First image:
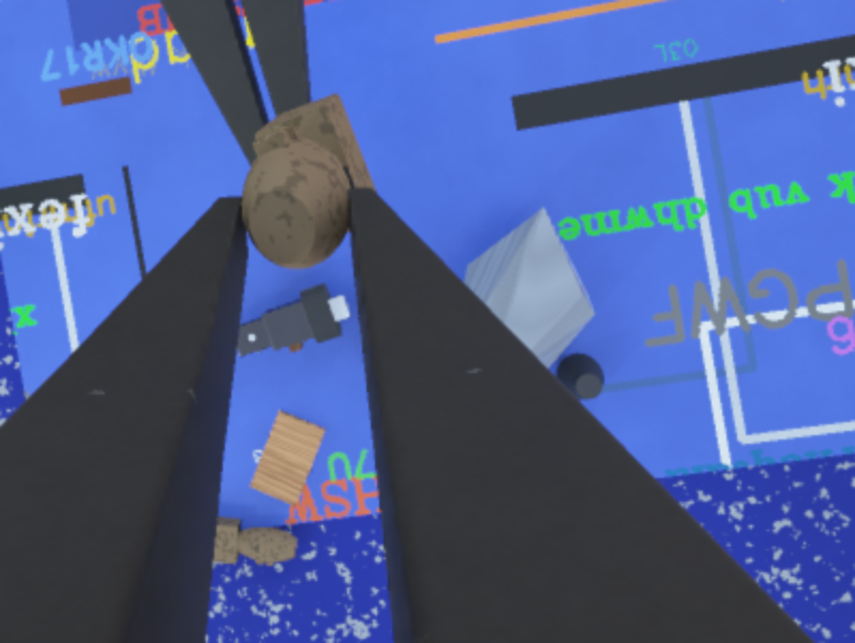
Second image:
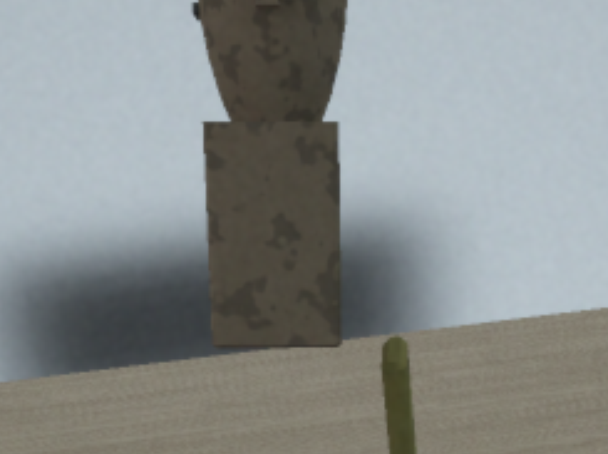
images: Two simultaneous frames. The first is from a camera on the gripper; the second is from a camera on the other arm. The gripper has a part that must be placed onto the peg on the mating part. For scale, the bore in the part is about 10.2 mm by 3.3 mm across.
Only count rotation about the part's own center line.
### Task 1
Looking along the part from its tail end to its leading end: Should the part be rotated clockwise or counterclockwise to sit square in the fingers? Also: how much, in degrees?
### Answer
17° clockwise
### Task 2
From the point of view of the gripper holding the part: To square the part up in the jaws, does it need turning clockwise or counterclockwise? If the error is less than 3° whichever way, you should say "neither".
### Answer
clockwise
